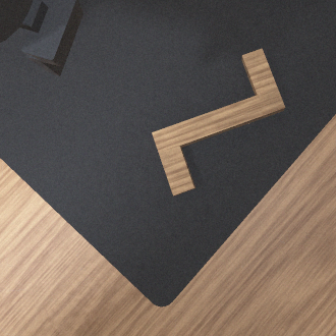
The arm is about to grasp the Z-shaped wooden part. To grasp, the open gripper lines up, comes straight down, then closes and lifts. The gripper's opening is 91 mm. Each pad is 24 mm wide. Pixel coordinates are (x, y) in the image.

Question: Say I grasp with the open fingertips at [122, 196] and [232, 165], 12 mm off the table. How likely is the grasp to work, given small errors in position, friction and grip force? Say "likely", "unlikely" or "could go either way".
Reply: could go either way
